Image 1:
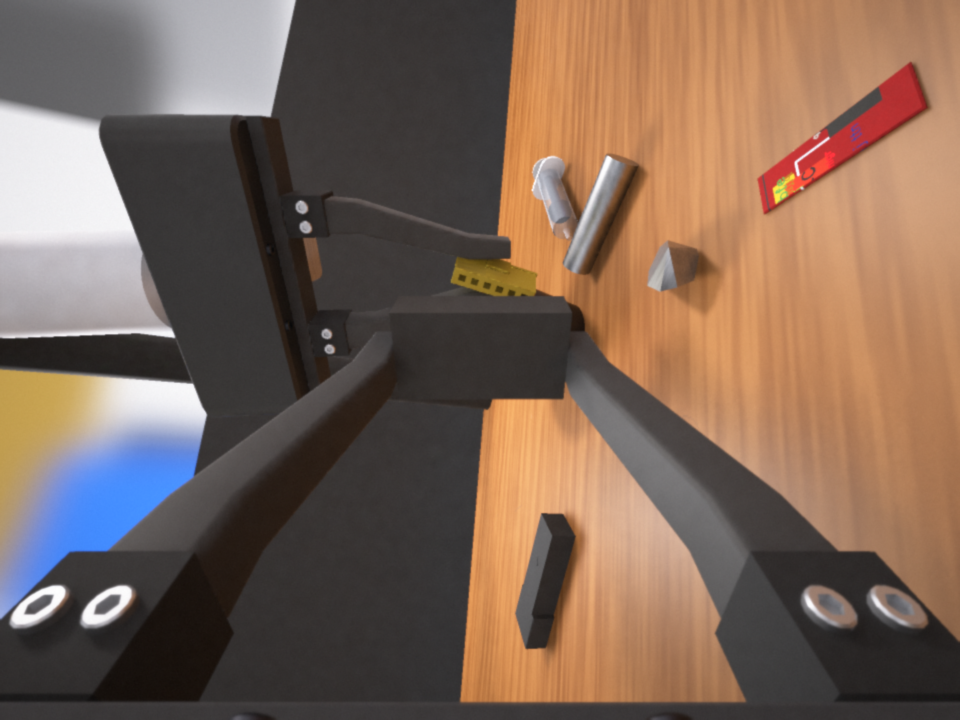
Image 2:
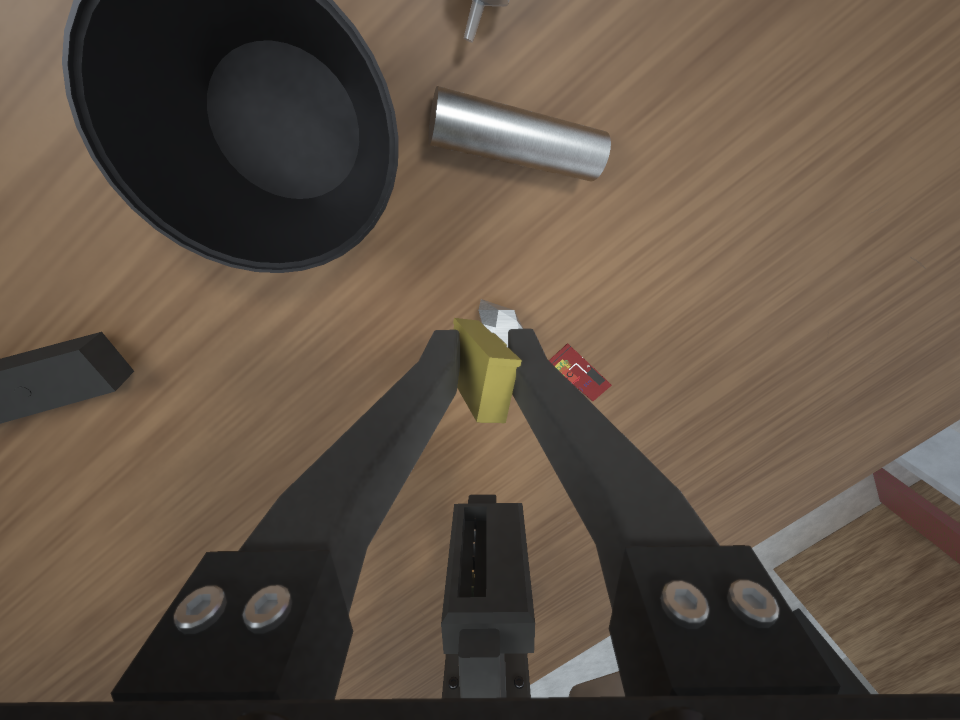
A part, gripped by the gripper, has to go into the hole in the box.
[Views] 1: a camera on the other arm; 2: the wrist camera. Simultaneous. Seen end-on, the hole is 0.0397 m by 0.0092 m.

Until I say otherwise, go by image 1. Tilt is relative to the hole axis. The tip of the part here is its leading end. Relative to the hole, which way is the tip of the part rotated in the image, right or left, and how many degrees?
Left, 5 degrees

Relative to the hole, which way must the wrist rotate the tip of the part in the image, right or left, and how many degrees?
Right, 5 degrees

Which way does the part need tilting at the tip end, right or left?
Right

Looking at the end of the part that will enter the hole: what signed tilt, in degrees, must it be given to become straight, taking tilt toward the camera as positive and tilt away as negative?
11°

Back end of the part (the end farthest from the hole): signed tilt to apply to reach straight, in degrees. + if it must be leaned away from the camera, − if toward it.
11°

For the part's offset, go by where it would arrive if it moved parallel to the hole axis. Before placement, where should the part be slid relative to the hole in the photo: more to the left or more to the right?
It should be slid more to the left.

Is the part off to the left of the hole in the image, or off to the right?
It's off to the right.

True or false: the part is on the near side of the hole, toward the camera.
True
